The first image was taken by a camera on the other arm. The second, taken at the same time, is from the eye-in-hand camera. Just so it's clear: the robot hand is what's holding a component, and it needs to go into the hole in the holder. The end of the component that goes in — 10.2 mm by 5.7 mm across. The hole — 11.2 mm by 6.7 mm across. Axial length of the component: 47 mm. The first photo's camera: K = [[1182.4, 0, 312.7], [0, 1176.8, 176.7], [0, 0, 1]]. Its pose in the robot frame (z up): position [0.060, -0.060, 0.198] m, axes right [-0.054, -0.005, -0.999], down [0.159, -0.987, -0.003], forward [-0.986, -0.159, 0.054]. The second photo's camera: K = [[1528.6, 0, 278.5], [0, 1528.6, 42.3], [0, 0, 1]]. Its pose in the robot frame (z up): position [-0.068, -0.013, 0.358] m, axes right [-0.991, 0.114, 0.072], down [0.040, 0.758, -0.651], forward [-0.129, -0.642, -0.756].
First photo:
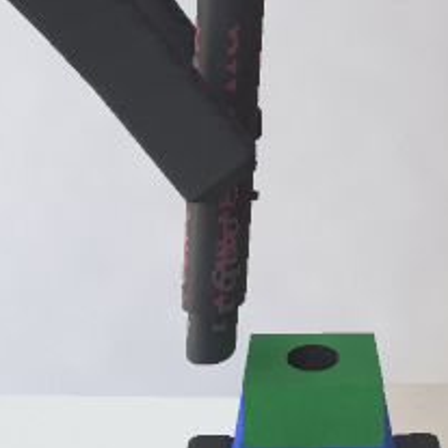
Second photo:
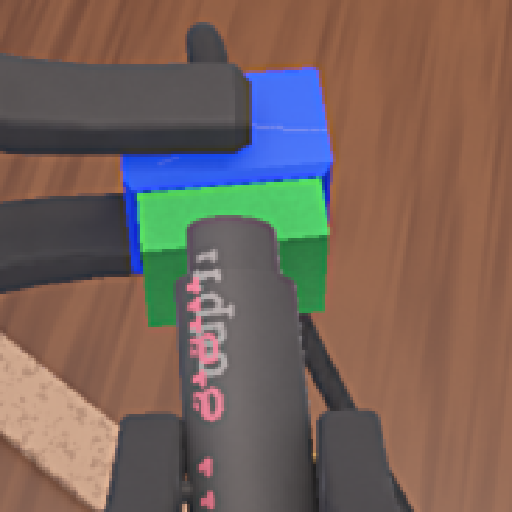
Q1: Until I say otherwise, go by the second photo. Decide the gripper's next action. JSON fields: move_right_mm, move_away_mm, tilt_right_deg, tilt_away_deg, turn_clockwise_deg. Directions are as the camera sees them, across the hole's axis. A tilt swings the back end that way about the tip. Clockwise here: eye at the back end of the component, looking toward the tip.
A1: {"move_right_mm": -0.1, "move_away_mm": 12.8, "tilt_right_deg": 1, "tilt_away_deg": -4, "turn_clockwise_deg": -14}
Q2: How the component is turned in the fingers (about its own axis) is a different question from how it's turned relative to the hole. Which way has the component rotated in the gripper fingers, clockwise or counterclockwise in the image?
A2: Clockwise
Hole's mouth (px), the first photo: (312, 357)
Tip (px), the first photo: (211, 353)
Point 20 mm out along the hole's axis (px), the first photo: (311, 202)
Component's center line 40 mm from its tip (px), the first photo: (229, 36)
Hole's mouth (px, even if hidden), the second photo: (236, 282)
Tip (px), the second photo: (230, 228)
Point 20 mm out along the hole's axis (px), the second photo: (254, 441)
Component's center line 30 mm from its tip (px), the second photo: (253, 496)
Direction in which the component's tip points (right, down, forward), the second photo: [-0.09, -0.81, 0.58]
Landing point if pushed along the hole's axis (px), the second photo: (230, 221)
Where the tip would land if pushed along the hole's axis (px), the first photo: (211, 359)
